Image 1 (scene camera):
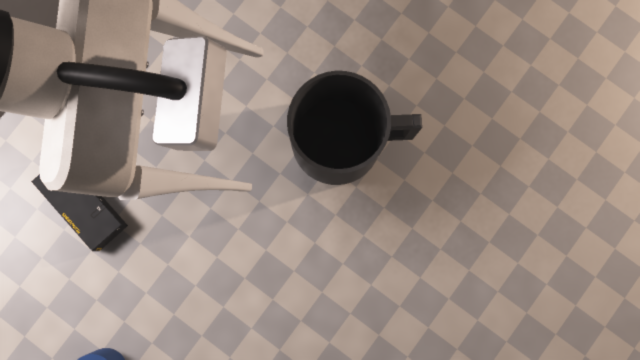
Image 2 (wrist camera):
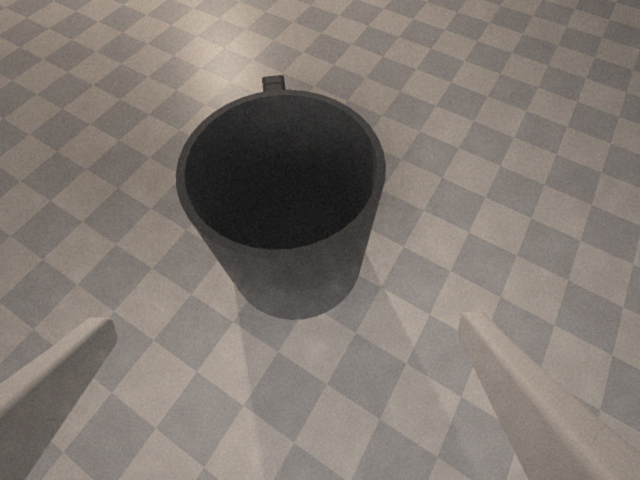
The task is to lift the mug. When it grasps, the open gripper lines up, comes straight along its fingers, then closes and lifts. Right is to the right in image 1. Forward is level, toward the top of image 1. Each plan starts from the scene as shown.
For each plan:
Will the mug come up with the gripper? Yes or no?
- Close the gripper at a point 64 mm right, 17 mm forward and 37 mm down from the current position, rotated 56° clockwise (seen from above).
Yes
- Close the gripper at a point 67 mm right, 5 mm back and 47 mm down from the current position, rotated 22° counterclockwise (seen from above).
Yes
